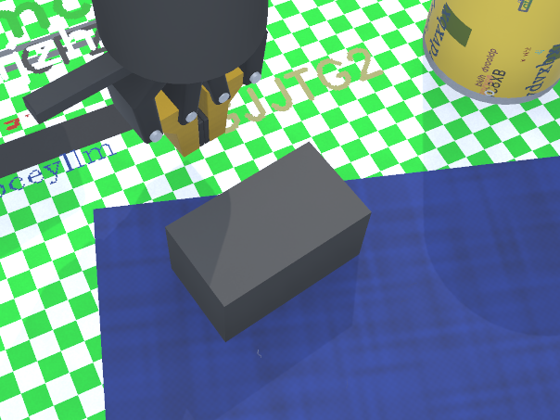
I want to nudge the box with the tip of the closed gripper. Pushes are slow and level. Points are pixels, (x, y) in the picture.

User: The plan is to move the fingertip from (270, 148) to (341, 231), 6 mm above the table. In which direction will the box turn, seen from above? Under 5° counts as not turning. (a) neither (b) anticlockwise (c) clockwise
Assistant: c
